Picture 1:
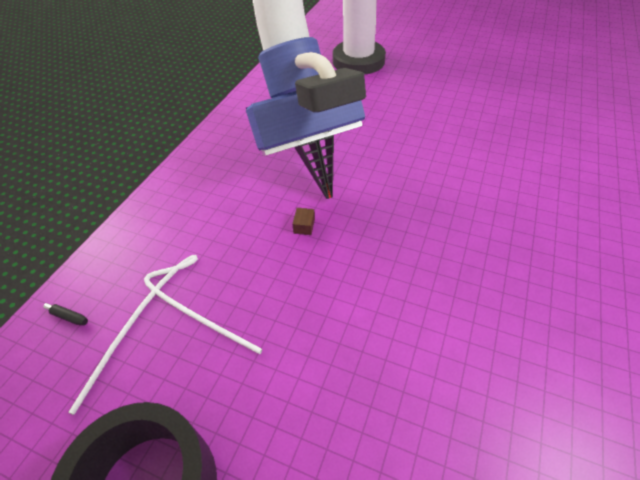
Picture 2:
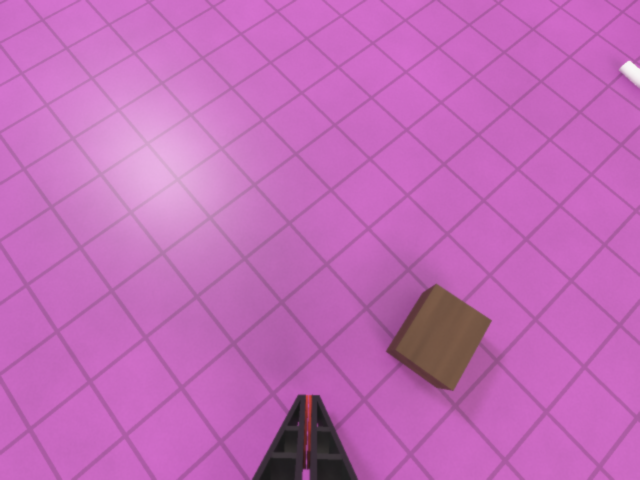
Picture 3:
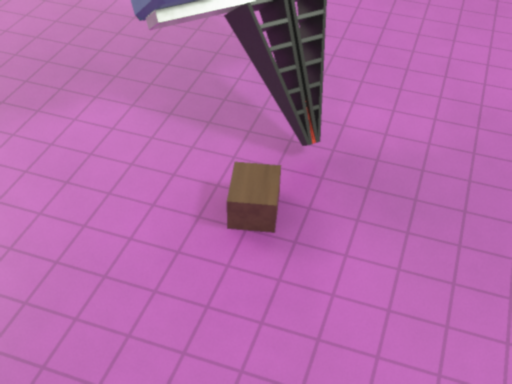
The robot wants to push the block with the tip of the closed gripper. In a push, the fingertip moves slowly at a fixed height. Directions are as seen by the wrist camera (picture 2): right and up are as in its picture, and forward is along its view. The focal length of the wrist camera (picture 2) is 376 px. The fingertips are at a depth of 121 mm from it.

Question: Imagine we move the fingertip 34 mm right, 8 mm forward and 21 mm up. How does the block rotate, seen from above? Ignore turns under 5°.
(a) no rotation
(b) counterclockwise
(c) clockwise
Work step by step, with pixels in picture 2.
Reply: The push goes from [308, 402] to [407, 331].
In picture 2, it goes mostly right.
The center of mass is at [436, 336].
The push's line passes above the center of mass.
Pushing right, above the center of mass, turns it clockwise.
Answer: c

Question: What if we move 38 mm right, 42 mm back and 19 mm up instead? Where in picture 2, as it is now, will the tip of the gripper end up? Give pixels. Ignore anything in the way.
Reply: [485, 398]

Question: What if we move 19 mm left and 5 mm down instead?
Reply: [251, 418]
